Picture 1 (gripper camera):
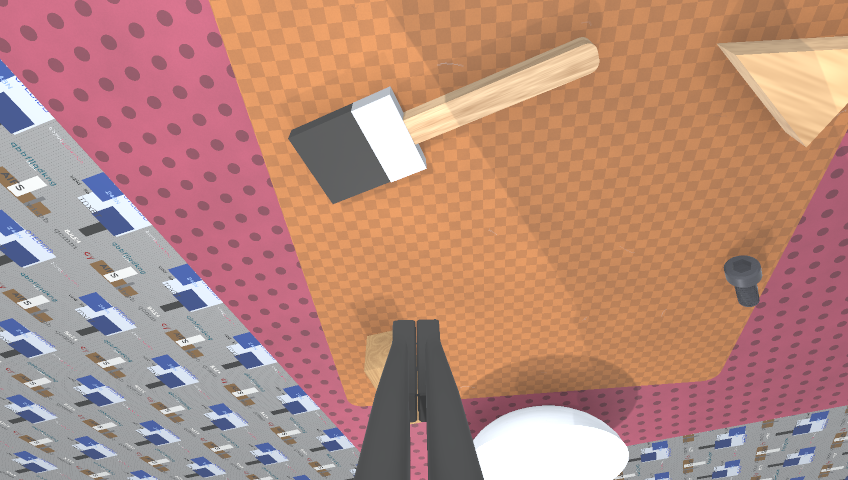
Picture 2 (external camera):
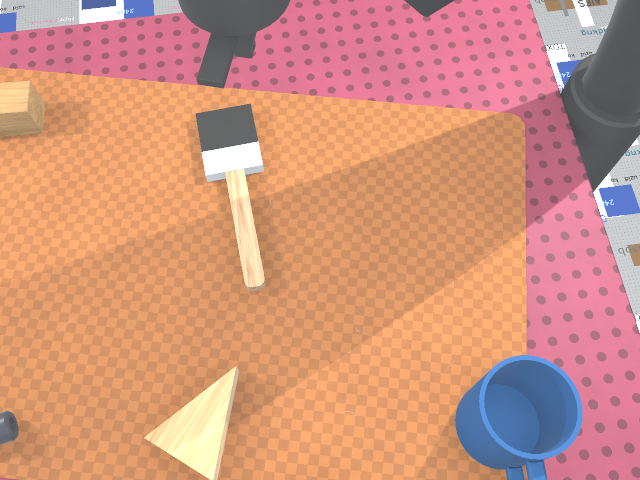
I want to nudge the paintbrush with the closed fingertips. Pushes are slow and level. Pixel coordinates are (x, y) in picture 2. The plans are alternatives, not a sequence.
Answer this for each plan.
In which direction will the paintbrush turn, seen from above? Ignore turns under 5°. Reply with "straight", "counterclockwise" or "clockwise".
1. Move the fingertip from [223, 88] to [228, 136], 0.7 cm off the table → straight
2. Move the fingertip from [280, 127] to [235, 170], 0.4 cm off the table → counterclockwise
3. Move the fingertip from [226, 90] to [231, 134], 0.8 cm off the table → straight
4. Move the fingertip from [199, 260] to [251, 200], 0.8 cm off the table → counterclockwise
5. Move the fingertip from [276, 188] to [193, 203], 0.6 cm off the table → clockwise
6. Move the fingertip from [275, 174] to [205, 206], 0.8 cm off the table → clockwise
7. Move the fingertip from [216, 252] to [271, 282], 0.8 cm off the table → counterclockwise
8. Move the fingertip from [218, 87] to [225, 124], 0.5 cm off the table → straight
